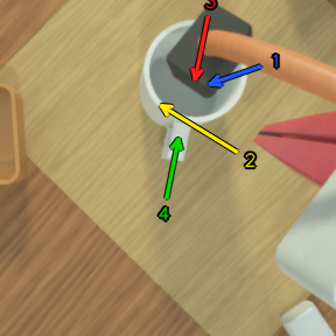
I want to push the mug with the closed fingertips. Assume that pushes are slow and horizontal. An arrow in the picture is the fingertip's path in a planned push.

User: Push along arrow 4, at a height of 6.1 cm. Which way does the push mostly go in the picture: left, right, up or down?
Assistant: up

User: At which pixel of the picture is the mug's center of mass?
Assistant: (184, 89)

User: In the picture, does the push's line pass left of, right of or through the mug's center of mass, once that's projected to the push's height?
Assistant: Through it

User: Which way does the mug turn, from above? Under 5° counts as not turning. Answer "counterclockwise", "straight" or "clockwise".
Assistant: straight
